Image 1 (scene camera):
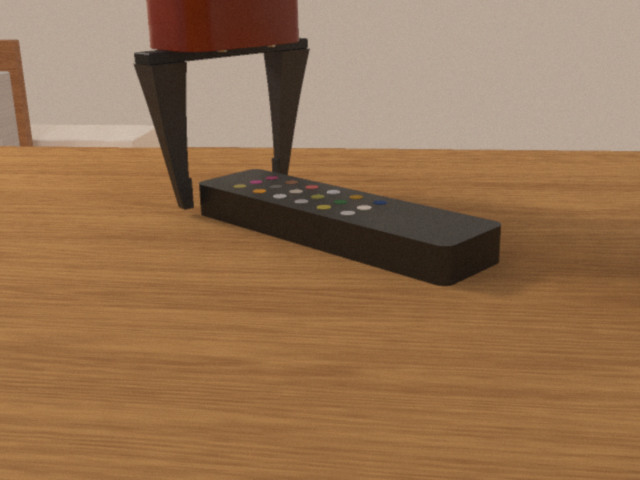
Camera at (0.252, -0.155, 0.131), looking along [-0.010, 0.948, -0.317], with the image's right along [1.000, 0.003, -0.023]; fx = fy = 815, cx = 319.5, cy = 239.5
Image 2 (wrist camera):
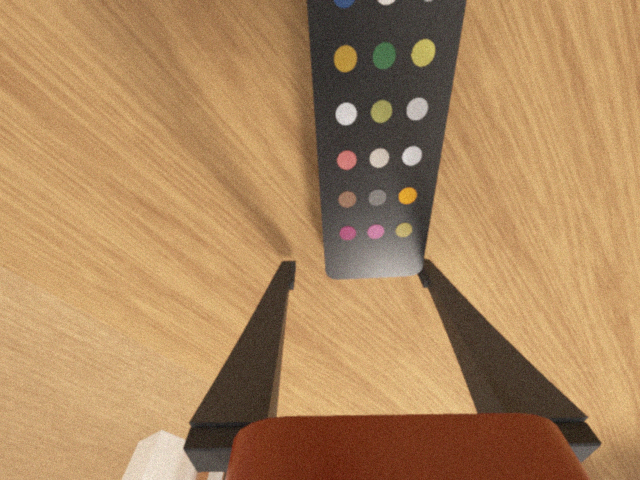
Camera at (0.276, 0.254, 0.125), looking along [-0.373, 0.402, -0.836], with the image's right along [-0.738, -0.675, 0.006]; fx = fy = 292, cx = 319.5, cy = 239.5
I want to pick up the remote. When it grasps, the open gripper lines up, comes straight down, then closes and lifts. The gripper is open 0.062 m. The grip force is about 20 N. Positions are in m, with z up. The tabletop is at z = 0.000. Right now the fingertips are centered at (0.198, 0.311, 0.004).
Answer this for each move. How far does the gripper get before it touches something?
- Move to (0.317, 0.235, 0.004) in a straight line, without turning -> About 0.006 m
